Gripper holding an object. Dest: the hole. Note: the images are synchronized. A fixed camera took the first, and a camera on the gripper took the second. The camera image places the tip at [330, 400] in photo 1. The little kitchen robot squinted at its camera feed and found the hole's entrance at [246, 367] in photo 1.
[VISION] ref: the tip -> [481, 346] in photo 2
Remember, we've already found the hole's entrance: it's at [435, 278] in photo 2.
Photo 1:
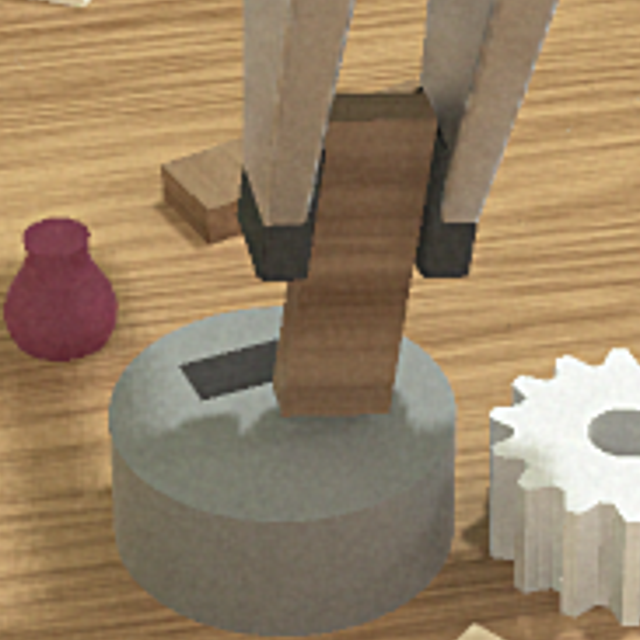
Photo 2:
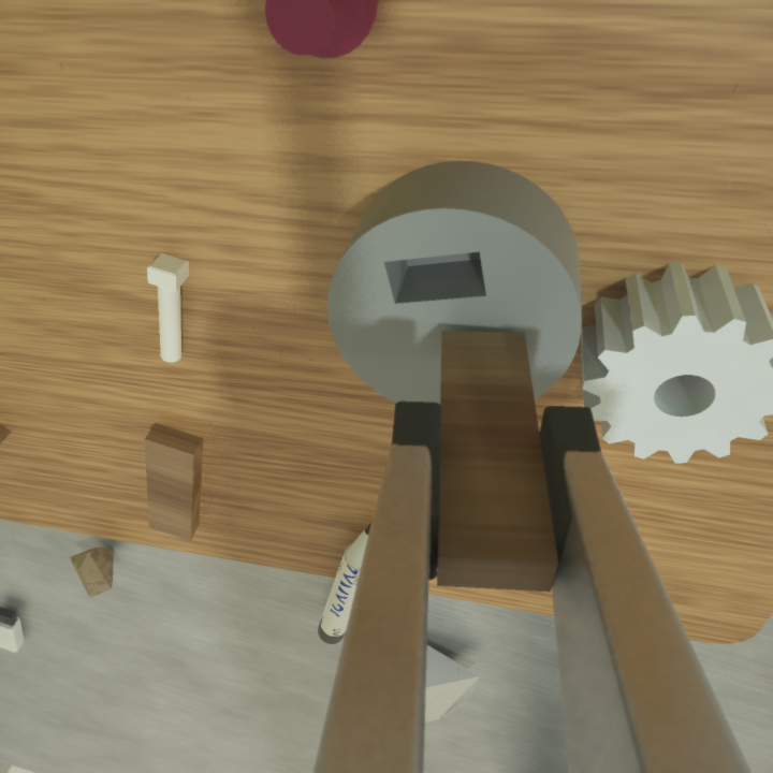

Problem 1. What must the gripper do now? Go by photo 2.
Swing the object's tail end 8° left, pivoting on its tip. Turn it 12° counterclockwise, as seen from its tail end. Move the object 13.7 mm left and 13.9 mm to the near side. Then push it straight in.
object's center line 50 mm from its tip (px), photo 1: [367, 160]
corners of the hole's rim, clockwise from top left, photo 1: [178, 365], [290, 335], [316, 370], [201, 401]
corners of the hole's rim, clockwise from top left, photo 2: [383, 261], [479, 251], [486, 295], [394, 303]
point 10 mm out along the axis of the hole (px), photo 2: [428, 303]
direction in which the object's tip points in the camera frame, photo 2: [0.08, -0.67, 0.74]
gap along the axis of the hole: 2.8 mm
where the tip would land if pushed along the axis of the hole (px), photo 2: [482, 339]
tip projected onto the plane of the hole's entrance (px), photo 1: [330, 412]
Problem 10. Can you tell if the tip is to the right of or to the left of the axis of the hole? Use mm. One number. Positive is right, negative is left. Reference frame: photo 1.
14.5
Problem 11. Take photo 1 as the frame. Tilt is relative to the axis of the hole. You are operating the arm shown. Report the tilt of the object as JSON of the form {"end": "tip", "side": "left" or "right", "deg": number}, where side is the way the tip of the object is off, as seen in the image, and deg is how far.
{"end": "tip", "side": "left", "deg": 7}
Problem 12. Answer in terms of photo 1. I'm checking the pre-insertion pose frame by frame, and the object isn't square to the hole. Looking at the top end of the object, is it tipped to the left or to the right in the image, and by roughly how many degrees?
To the right, about 7°
